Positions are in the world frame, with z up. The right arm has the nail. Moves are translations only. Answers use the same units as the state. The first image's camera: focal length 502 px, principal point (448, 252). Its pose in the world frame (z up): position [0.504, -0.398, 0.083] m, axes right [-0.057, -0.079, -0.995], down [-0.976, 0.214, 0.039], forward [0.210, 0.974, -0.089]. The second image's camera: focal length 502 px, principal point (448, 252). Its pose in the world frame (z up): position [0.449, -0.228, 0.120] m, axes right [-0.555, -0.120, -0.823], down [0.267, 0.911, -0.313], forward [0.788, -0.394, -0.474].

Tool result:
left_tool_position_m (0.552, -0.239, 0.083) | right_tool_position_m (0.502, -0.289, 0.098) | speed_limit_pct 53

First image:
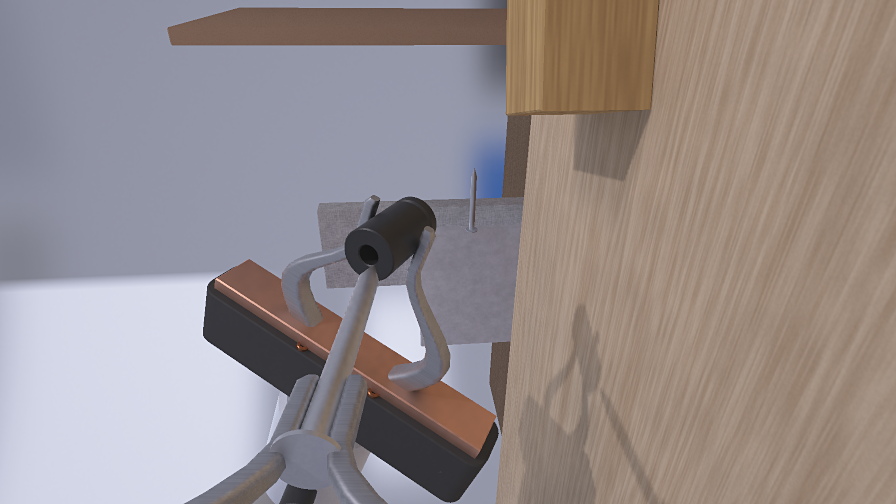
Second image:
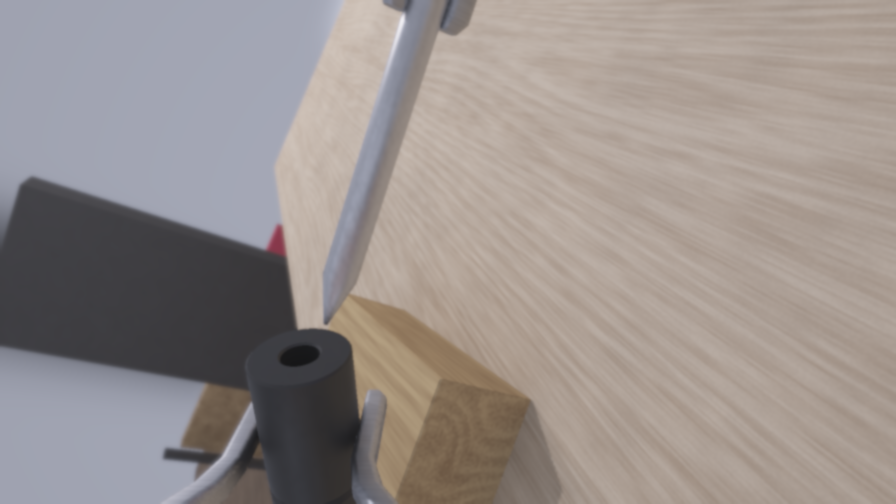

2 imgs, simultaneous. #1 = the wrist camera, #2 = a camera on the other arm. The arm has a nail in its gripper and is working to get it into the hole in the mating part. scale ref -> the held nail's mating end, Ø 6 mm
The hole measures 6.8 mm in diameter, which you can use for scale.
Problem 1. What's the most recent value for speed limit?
53%
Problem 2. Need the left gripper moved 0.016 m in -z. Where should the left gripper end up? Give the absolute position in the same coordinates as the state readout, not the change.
(0.552, -0.239, 0.067)
